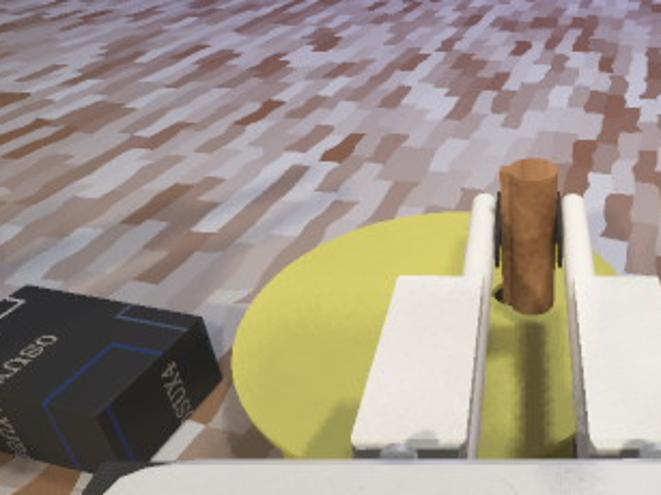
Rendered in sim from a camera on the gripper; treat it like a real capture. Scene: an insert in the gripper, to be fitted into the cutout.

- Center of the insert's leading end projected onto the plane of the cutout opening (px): (531, 338)
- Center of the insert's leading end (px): (532, 301)

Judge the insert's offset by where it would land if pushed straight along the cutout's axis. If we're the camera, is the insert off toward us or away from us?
toward us

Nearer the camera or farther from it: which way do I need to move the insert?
Farther from it.
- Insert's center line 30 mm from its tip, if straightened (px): (532, 204)
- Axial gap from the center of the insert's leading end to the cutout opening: 13 mm

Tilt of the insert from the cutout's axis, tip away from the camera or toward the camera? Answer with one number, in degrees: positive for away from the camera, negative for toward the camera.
0.0
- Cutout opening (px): (513, 292)
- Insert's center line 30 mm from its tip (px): (532, 204)
